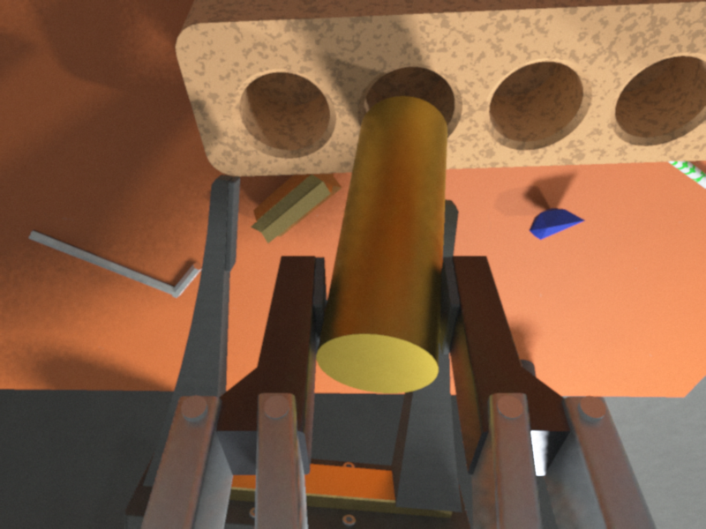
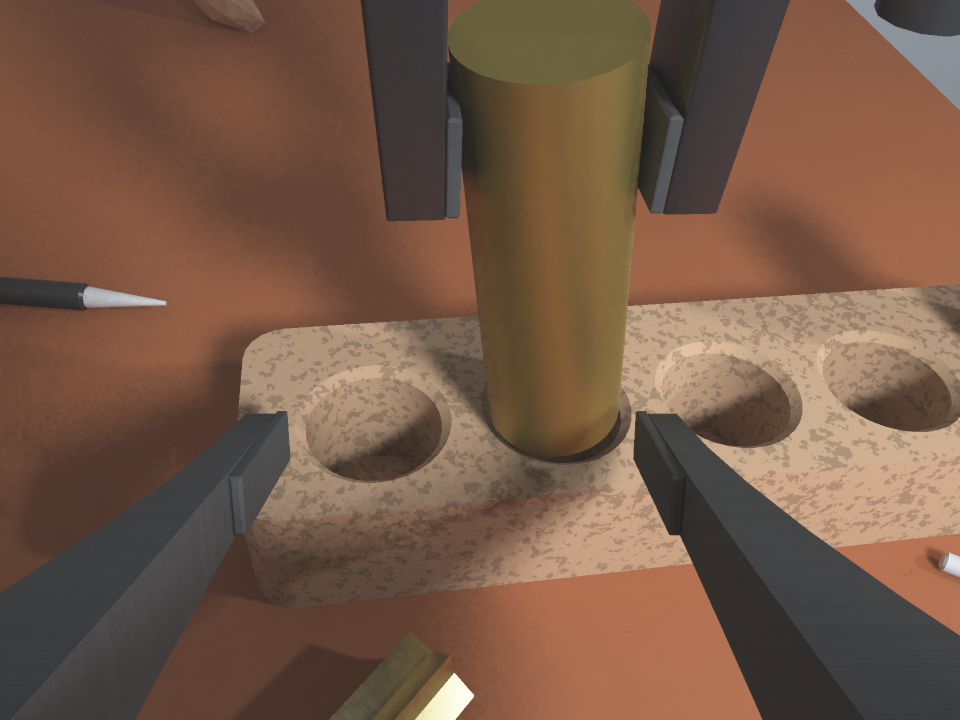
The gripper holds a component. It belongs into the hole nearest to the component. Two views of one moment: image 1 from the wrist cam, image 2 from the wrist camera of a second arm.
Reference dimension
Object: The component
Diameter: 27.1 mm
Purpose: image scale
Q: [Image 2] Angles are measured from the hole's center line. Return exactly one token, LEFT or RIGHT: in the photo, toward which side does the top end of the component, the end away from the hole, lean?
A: LEFT
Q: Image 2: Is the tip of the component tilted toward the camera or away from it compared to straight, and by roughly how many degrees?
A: Away from the camera, 6°
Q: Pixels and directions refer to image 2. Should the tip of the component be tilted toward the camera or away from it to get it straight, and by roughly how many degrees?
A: Toward the camera, 6°
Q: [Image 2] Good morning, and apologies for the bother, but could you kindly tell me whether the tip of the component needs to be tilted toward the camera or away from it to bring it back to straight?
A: Toward
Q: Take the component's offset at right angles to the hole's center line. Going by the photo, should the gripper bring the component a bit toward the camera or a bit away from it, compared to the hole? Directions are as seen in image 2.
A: A bit away from the camera, 4.4 mm.
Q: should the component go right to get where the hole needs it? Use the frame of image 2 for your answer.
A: yes
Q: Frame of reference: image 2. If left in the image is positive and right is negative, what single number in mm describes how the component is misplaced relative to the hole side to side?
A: +0.7 mm
